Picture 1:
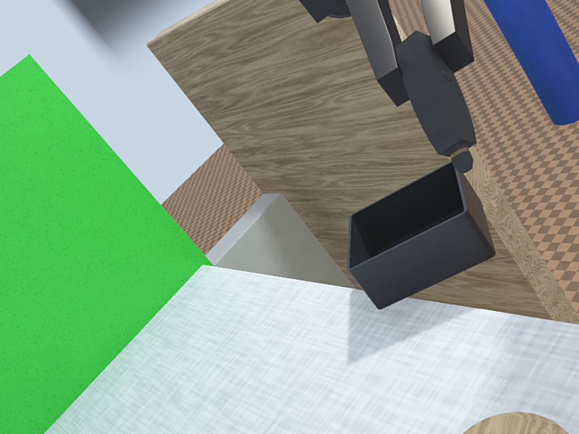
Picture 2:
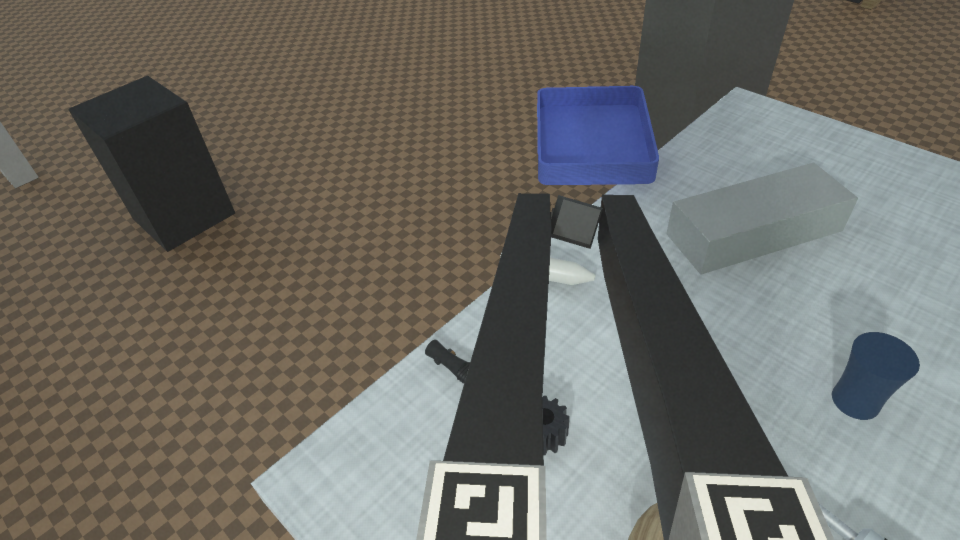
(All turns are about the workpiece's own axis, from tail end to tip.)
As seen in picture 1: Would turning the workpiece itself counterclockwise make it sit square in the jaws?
No
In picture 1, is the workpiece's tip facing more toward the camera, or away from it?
Toward
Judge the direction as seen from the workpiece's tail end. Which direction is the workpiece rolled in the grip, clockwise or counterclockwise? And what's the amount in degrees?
Clockwise, 15 degrees
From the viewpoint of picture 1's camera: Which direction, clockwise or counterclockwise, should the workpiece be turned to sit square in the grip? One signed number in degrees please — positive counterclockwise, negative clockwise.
-15
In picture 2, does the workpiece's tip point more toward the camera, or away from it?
Away
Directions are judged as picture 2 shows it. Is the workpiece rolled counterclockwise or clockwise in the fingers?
Clockwise
